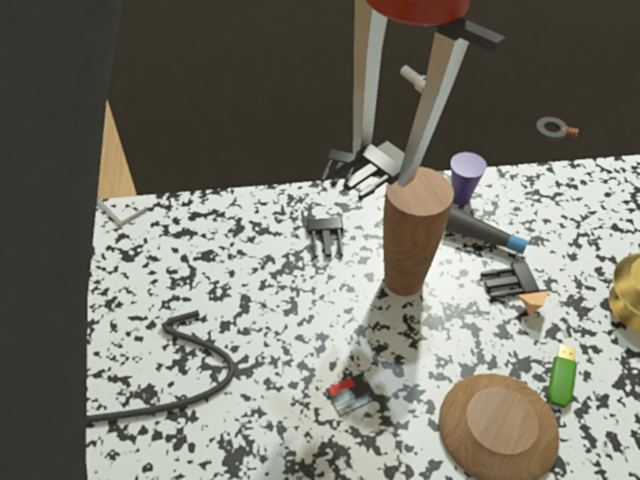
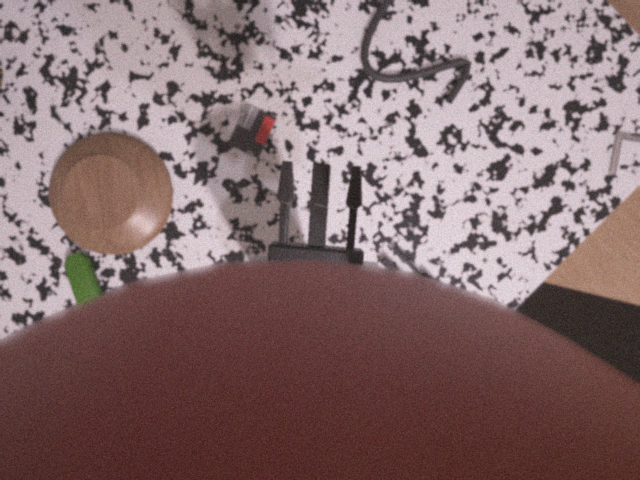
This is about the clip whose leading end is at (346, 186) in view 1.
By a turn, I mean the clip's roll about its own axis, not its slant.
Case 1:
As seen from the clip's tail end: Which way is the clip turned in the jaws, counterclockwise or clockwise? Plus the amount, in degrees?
counterclockwise, 6 degrees
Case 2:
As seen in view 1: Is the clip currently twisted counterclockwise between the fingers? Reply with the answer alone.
no
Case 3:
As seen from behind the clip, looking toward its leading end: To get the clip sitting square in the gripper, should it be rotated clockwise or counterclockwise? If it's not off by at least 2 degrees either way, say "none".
clockwise
